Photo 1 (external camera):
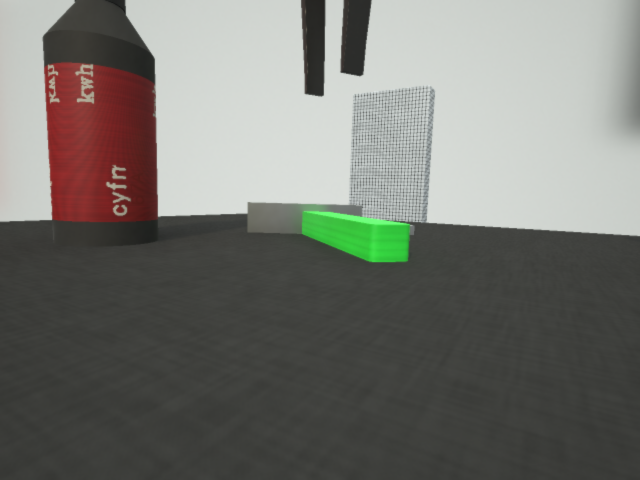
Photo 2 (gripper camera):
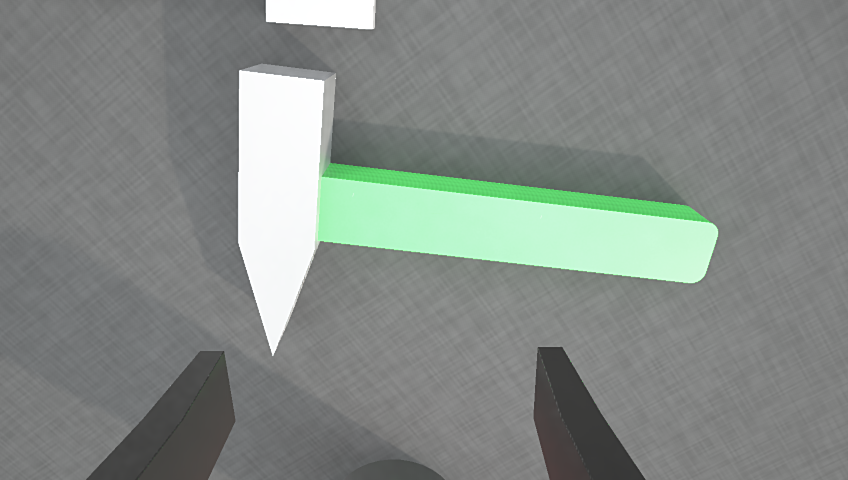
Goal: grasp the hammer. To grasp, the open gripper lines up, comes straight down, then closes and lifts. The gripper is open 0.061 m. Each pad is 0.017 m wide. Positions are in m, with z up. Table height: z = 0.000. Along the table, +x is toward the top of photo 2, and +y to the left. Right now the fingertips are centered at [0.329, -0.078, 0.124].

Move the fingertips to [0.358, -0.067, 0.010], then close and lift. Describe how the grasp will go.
A finger hits the hammer on the way in.

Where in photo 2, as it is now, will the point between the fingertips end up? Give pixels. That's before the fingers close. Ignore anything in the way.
[373, 129]

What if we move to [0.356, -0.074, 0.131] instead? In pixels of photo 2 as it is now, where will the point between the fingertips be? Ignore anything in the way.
[353, 274]

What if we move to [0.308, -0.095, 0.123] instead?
[464, 467]
